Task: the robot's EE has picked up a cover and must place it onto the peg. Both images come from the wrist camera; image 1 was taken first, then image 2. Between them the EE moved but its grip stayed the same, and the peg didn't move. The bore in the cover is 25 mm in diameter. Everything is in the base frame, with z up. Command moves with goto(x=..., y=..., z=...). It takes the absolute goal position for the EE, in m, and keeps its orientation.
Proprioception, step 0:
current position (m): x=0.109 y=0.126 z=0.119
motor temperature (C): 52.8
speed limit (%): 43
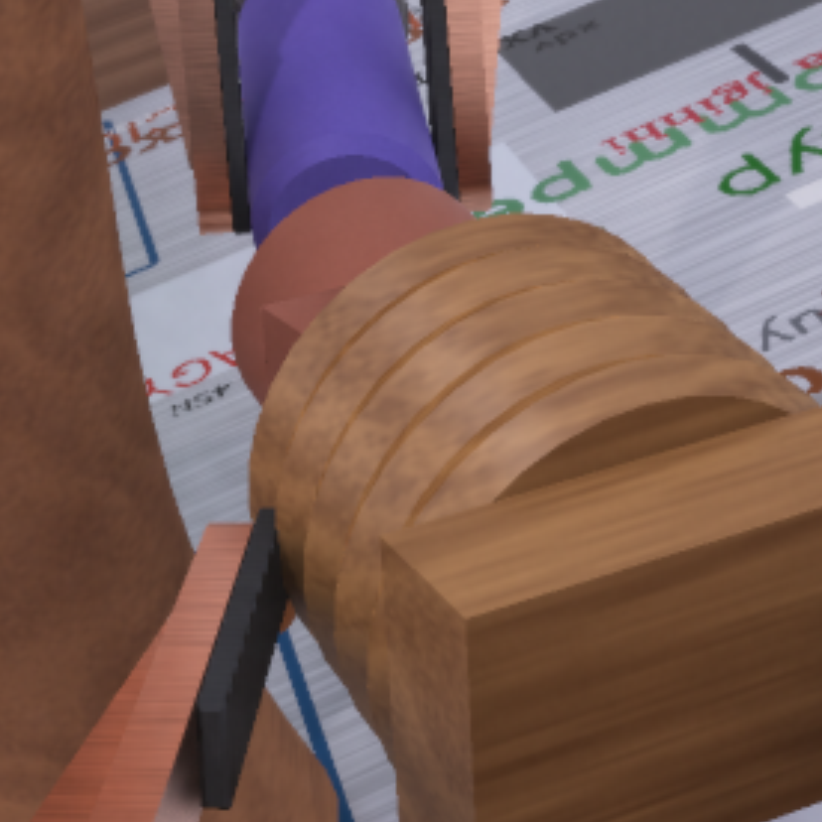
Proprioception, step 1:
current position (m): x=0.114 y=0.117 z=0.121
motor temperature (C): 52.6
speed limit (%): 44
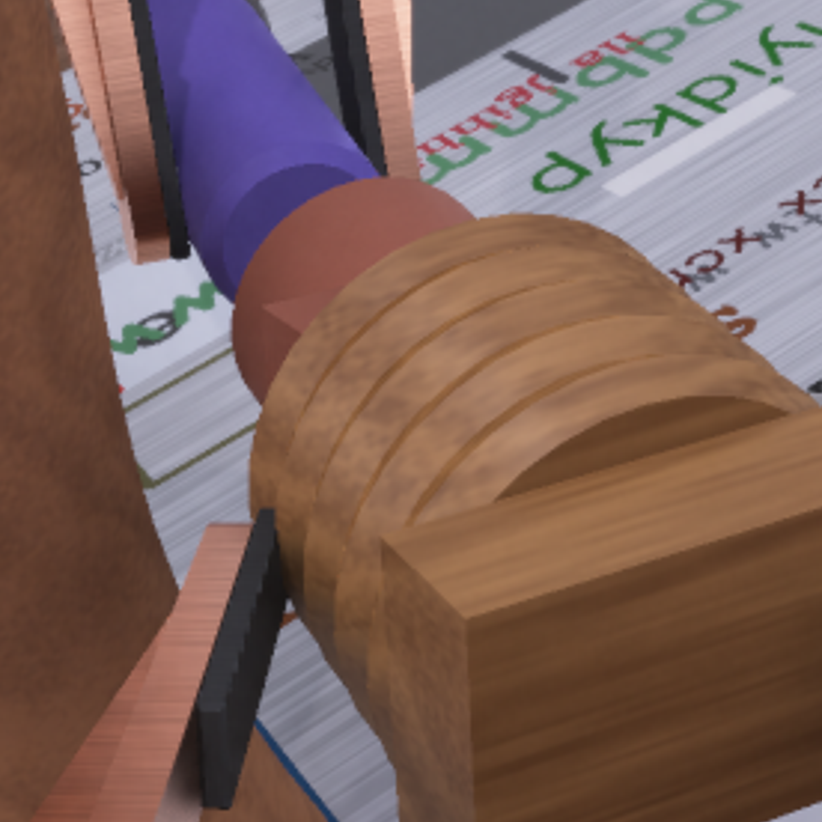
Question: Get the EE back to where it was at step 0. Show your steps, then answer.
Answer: Now at x=0.114 y=0.117 z=0.121
Move by x=-0.005 y=0.009 z=-0.002
x: 0.114 - 0.005 = 0.109
y: 0.117 + 0.009 = 0.126
z: 0.121 - 0.002 = 0.119
So: goto(x=0.109, y=0.126, z=0.119)
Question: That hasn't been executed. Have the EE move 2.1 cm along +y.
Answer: goto(x=0.114, y=0.138, z=0.121)
